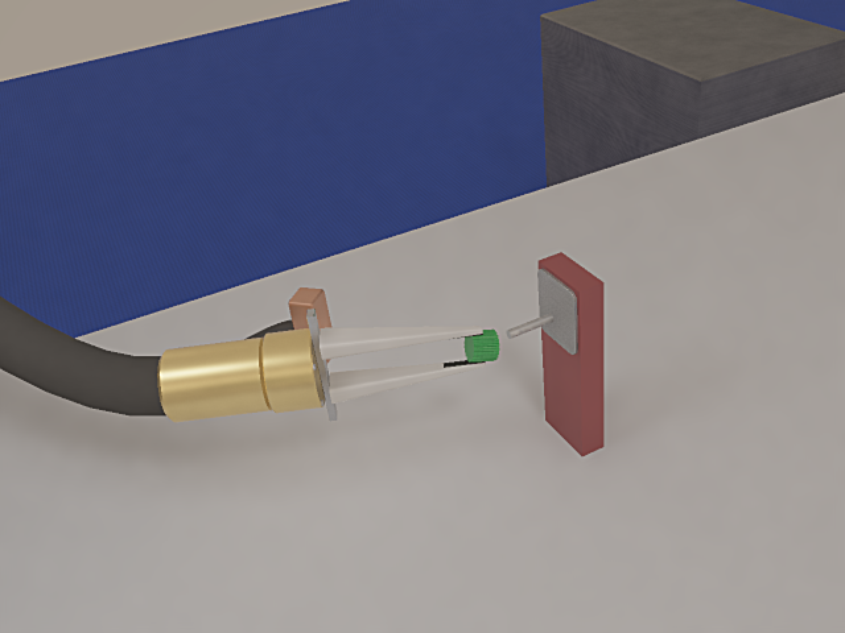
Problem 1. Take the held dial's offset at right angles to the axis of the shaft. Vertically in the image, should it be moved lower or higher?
Higher
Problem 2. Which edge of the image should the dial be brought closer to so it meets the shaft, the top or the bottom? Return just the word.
top
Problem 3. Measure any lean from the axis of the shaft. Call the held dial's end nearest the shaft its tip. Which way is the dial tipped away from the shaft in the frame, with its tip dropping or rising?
dropping
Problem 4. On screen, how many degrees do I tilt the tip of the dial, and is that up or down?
17.8°, up
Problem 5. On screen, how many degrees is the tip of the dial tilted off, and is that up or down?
17.8°, down
